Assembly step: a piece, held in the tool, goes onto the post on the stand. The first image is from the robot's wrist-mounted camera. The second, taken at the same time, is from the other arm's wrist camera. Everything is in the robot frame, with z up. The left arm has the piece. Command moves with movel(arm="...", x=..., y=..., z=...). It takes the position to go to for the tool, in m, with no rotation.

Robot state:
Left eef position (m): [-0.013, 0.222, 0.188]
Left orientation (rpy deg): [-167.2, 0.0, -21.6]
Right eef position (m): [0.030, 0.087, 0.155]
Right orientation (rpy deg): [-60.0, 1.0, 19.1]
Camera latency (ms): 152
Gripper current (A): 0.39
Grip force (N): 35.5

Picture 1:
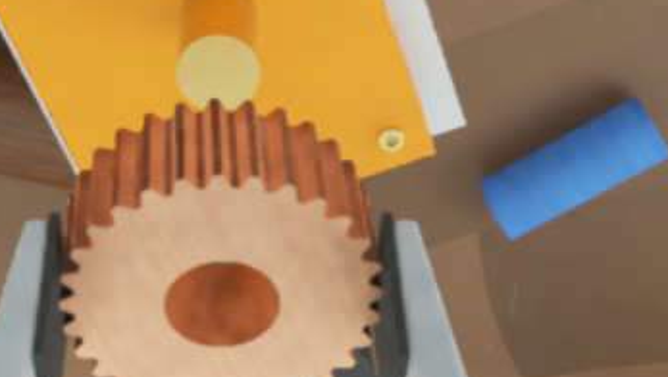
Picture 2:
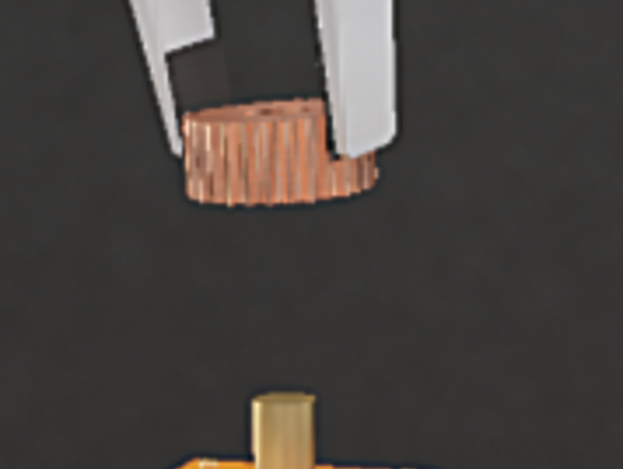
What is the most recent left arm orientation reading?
[-167.2, 0.0, -21.6]

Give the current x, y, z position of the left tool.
[-0.013, 0.222, 0.188]

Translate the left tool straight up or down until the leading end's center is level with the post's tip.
movel(arm="left", x=-0.013, y=0.222, z=0.151)
